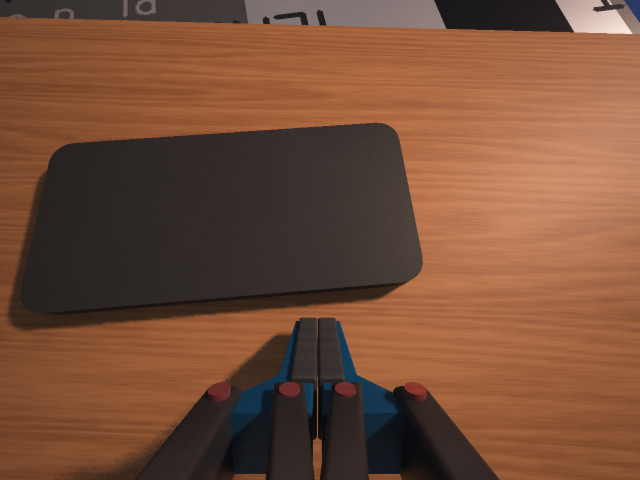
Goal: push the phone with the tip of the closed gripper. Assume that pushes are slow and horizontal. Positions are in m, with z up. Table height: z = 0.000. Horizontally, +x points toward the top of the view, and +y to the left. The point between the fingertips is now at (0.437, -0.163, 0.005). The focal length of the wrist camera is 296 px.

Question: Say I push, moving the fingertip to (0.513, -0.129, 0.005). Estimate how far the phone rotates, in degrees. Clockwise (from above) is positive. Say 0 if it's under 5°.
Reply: -28
